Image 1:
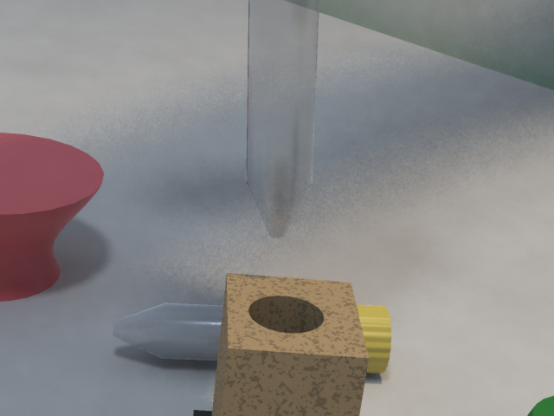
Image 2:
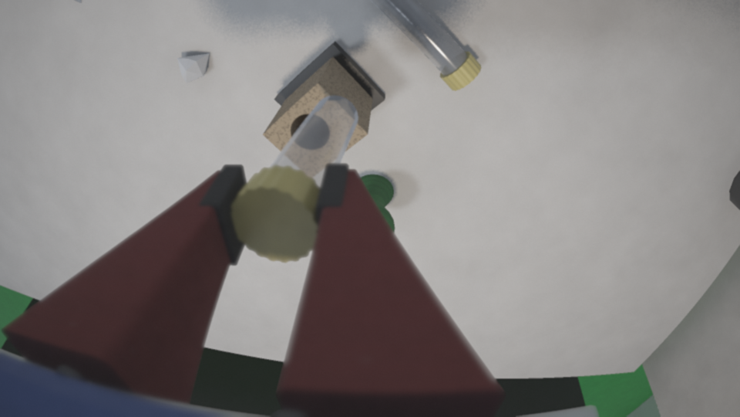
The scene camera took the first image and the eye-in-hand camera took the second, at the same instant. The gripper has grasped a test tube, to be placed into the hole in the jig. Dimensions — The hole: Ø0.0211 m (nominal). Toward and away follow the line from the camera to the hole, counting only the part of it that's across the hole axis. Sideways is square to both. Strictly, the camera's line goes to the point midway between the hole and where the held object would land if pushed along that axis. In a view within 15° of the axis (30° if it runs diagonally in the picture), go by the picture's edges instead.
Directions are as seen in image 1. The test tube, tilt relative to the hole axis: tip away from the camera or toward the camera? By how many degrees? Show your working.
If it were straight, the test tube would be seen about 65° from end-on
It's seen about 64° from end-on
Its tail end leans 65 - 64 = 1° toward the camera, so its tip points away from the camera
=> 1 degree away

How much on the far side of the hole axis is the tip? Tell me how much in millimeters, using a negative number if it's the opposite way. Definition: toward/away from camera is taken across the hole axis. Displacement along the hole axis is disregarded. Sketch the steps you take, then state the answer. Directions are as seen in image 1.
Image 1: tip at (277, 234), hole at (286, 313)
Image 2: tip at (343, 103), hole at (309, 132)
Let g be the gap along the axis, d the offset away from image 1's camera, and s the offset to the right in image 1
s ≈ -5.4 mm
In image 1 it looks 22.8 mm out along the axis: 0.88 g + 0.48 d = 22.8
In image 2 it looks -18.3 mm out along the axis: 0.47 g - 0.77 d + 0.44 s = -18.3
Solving: g = 11.0 mm, d = 27.4 mm
=> 27.4

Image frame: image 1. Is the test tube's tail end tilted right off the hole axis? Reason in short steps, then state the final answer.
Tip at (277, 234)
50 mm back along its center line: (281, 73)
If it were straight, that would be at (297, 72)
The difference has a component of 15.2 px left
At about 3.59 px/mm, that's 15.2 / 3.59 = 4.2 mm
Its tail end leans asin(4.2 / 50) = 5° that way, so its tip points right
=> no

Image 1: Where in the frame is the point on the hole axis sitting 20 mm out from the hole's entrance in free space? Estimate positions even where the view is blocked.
(294, 249)

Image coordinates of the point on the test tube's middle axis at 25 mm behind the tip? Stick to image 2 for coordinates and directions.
(331, 123)

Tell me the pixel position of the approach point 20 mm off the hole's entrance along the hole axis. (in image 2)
(302, 150)

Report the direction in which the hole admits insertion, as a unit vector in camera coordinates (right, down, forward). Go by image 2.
[0.05, -0.60, 0.80]

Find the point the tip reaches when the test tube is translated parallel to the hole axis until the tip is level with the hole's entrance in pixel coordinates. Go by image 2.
(345, 95)

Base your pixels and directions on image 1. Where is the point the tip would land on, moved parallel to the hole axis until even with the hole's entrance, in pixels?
(273, 267)

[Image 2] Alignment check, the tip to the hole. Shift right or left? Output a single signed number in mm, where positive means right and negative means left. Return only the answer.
-10.5
